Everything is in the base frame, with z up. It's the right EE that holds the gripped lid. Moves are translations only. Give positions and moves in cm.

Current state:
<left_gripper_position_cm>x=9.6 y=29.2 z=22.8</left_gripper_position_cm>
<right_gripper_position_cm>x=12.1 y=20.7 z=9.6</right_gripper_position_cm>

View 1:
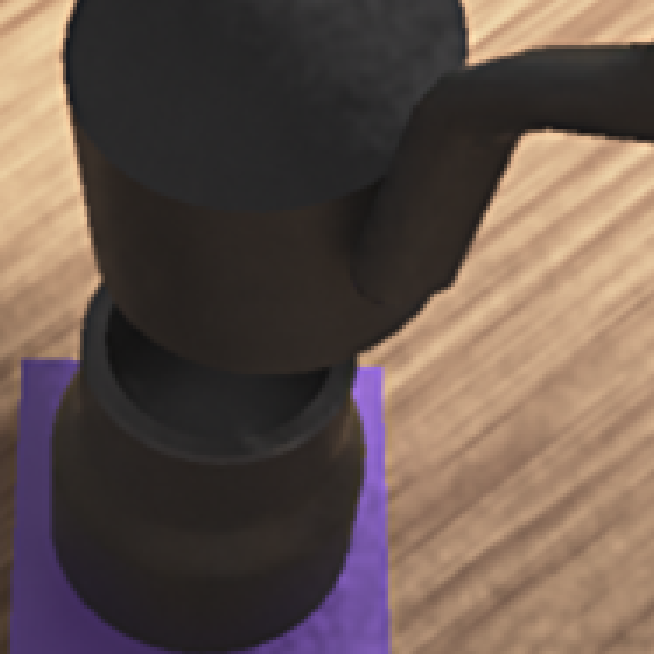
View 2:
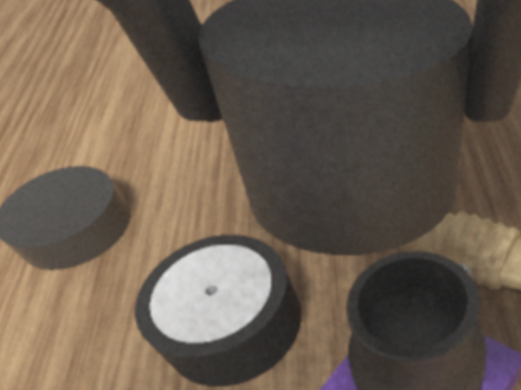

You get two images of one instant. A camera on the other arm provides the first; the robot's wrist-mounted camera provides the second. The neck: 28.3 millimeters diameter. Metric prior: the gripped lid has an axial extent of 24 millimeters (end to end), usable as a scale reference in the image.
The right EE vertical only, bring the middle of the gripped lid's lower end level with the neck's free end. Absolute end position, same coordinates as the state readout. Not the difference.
x=12.1 y=20.7 z=6.5
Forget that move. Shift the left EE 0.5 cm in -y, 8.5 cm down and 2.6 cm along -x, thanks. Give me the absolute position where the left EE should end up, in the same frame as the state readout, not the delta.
x=7.0 y=28.7 z=14.3
